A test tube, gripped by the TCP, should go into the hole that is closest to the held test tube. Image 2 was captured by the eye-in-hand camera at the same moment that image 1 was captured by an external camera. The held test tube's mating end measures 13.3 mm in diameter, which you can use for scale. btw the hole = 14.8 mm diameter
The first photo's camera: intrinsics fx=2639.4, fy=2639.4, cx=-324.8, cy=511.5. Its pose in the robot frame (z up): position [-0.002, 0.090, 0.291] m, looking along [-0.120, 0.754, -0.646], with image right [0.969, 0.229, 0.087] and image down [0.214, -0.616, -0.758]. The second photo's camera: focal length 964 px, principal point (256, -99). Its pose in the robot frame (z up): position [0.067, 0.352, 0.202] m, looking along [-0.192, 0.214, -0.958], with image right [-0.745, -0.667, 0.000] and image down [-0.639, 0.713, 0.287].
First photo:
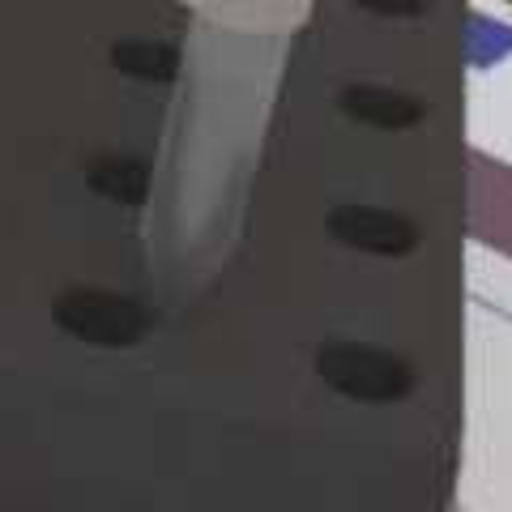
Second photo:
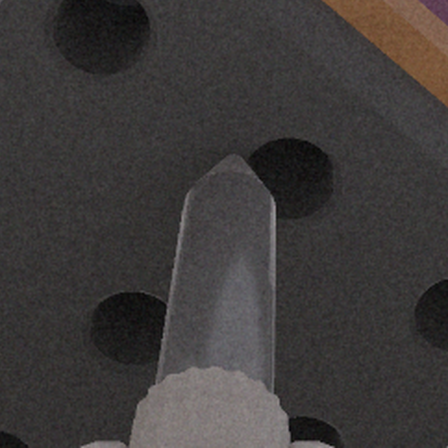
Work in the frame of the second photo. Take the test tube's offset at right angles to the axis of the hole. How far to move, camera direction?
4.4 mm away from the camera.
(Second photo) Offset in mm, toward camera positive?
4.4 mm
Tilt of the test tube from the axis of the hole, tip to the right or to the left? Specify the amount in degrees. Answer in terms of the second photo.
1° right
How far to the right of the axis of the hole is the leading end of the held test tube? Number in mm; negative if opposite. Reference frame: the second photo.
-8.6
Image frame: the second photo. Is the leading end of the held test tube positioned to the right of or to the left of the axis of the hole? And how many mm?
8.6 mm left
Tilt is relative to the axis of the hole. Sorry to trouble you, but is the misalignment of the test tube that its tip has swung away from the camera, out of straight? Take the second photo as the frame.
No
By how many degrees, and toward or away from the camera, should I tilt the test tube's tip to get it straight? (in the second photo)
2 degrees, away from the camera.
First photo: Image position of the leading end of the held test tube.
(169, 308)
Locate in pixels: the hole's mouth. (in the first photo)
(102, 311)
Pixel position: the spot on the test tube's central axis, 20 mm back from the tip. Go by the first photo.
(199, 190)
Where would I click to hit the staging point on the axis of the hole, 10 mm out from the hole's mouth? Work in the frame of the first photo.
(116, 255)
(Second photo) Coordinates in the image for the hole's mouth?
(289, 183)
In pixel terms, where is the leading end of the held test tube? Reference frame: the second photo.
(233, 163)
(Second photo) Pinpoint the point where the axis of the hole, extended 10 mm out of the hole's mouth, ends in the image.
(291, 221)
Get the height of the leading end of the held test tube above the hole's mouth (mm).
1.2
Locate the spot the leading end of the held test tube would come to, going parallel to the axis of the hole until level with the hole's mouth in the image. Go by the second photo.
(233, 159)
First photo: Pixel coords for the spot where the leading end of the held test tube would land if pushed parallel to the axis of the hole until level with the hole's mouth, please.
(167, 314)
